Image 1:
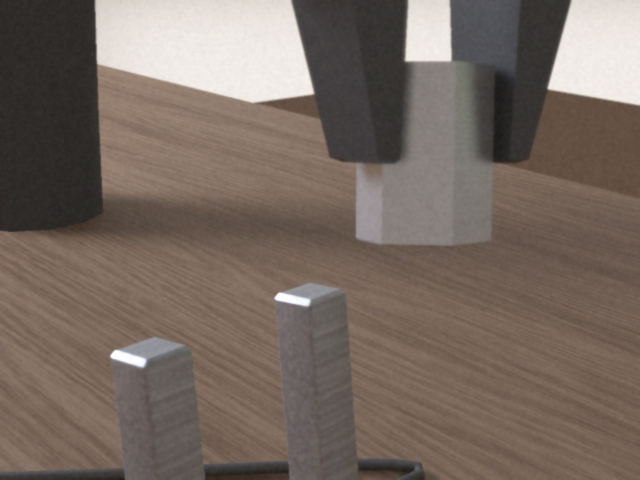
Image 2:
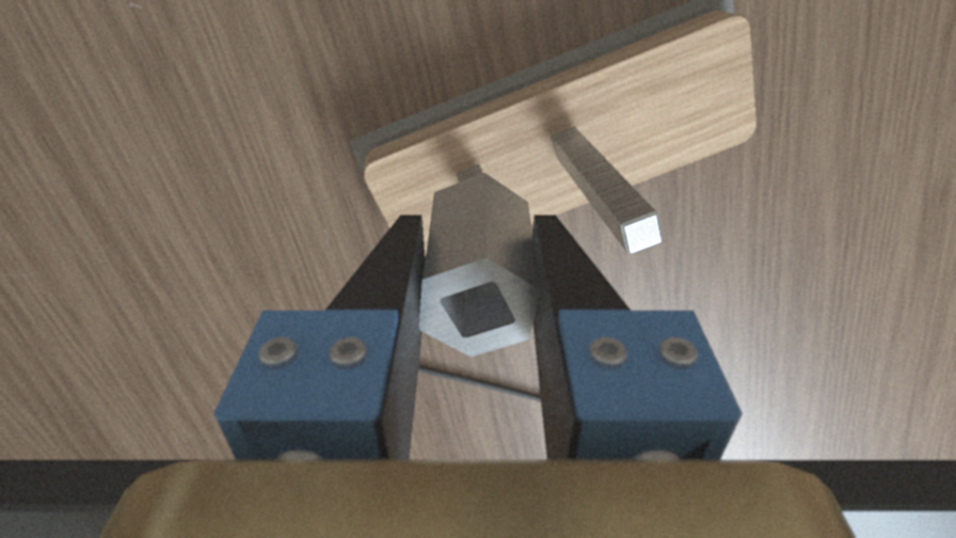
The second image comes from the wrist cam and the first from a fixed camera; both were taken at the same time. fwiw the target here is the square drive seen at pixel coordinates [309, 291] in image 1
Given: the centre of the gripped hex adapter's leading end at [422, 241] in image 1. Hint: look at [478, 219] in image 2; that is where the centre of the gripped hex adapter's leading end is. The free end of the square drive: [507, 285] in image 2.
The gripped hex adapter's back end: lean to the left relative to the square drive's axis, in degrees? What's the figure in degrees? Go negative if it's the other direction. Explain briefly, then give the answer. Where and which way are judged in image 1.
Leading end at [422, 241]
20 mm back along its center line: [424, 116]
If it were straight, that would be at [416, 117]
The difference has a component of 9.4 px to the right
At about 6.34 px/mm, that's 9.4 / 6.34 = 1.5 mm
Its back end leans asin(1.5 / 20) = 4° that way, so its leading end points to the left
=> -4
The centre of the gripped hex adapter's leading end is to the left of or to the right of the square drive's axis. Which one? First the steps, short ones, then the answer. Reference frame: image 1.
Leading end at [422, 241], square drive at [309, 291]
Gap along the axis ≈ 12.5 mm
Pushed straight on, it lands at [426, 315]
Its miss has a component of 114.6 px to the right
Scale that way ≈ 5.83 px/mm
Offset = 114.6 / 5.83 = 19.7 mm
=> Right
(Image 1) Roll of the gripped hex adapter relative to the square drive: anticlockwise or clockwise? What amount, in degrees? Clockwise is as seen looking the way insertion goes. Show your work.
Across its leading end, its midline runs from [376, 237] to [472, 245]
Matched to the square drive, that would run from [378, 237] to [469, 245]
So it's rolled about 4° anticlockwise
=> Anticlockwise, 4°
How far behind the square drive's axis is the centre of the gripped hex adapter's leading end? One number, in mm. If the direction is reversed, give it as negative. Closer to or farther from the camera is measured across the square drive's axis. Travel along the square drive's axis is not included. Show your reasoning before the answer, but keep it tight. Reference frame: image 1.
Image 1: leading end at [422, 241], square drive at [309, 291]
Image 2: leading end at [478, 219], square drive at [507, 285]
Let g be the gap along the axis, d the offset away from image 1's camera, and s the offset to the right in image 1
s ≈ 19.7 mm
In image 1 it looks 6.6 mm out along the axis: 0.96 g + 0.28 d - 0.01 s = 6.6
In image 2 it looks -1.4 mm across the axis (right is positive): -0.69 d - 0.72 s = -1.4
Solving: g = 12.5 mm, d = -18.5 mm
=> -18.5
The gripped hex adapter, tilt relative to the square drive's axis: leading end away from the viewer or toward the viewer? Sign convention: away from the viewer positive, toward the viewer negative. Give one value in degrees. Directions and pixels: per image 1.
-9
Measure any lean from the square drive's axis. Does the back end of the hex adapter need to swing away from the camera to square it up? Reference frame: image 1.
No
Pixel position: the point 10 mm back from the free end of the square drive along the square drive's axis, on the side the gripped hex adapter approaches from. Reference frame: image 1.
[305, 237]
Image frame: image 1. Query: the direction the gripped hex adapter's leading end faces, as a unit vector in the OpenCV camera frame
[-0.01, 1.00, 0.09]
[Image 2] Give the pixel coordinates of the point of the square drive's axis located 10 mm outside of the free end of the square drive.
[514, 309]
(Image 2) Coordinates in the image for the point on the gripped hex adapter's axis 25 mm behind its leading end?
[478, 298]
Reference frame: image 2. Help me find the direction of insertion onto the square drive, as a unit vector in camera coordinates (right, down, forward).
[-0.13, -0.52, 0.84]
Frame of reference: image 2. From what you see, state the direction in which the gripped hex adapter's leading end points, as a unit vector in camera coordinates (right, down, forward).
[0.00, -0.61, 0.79]
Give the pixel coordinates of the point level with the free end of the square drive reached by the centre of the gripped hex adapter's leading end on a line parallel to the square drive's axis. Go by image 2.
[470, 194]
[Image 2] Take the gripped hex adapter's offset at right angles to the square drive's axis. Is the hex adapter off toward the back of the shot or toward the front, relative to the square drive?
Toward the front
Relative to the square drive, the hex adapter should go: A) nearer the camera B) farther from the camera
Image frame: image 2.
B
